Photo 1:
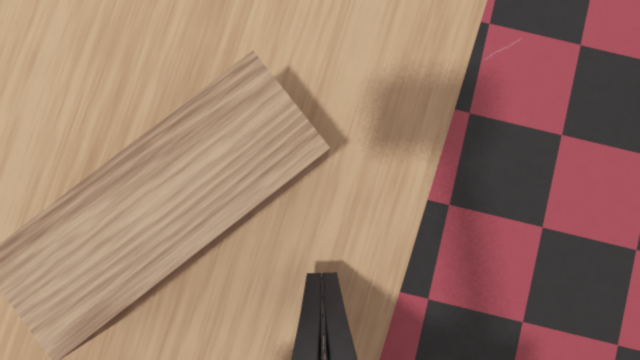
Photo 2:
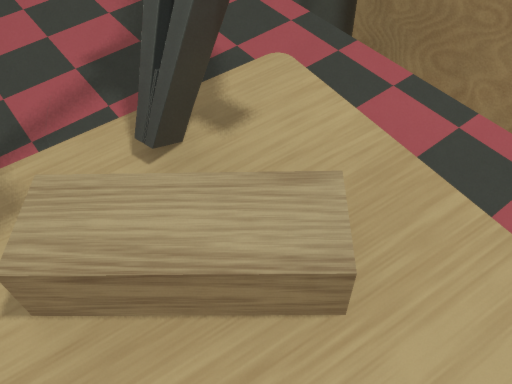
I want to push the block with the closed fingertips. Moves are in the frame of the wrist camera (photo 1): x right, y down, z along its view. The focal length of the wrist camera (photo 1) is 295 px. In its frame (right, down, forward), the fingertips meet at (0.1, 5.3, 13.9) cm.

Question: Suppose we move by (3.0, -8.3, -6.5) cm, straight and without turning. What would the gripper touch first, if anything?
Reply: Nothing

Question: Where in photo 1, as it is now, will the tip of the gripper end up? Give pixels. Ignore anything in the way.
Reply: (442, 57)
